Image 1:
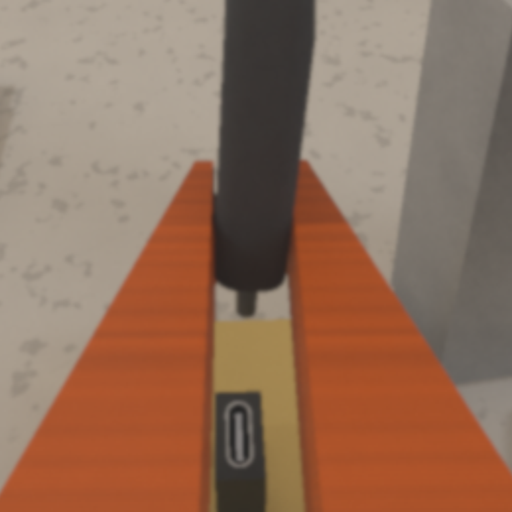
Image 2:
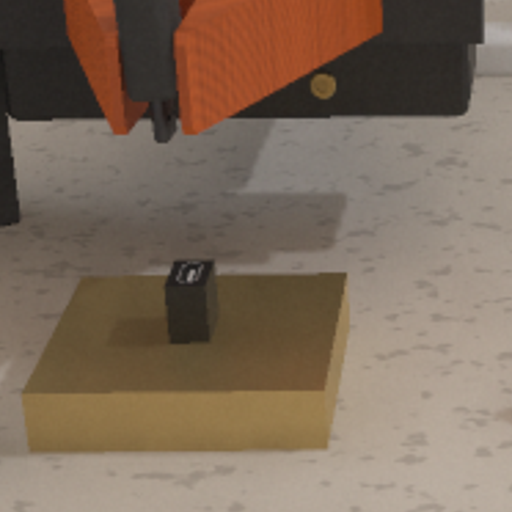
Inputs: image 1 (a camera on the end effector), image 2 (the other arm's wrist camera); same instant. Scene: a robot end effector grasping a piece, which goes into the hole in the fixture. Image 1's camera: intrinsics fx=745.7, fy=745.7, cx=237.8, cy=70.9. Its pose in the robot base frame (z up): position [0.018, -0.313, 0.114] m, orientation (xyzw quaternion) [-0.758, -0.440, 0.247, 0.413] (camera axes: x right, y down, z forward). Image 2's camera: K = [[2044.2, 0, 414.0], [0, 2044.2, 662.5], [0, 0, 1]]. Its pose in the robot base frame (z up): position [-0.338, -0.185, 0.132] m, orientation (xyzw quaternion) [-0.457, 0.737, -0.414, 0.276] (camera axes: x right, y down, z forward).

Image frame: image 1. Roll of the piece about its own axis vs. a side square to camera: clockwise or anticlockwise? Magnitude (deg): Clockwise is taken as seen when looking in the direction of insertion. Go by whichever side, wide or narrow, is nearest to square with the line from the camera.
Anticlockwise, 4.4°
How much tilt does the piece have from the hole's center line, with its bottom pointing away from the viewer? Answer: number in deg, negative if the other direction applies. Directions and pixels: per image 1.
1.0
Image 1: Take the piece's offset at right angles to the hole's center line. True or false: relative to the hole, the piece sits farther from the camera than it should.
True
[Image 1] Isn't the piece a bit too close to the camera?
No
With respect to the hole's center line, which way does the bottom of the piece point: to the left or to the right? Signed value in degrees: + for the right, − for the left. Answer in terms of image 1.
-3.5
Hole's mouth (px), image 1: (239, 433)
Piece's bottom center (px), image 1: (245, 291)
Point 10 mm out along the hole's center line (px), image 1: (238, 387)
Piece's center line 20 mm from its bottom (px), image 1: (255, 165)
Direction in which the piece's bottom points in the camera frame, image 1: [-0.05, 0.83, 0.55]
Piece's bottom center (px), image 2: (166, 136)
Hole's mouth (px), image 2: (189, 272)
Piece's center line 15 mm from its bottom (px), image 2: (151, 38)
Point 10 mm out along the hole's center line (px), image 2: (184, 212)
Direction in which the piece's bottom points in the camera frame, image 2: [0.09, 0.87, 0.49]
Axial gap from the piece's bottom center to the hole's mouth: 0.0233 m
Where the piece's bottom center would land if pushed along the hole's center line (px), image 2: (179, 280)
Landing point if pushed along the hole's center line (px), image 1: (246, 407)
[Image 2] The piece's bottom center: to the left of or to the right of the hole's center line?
Left
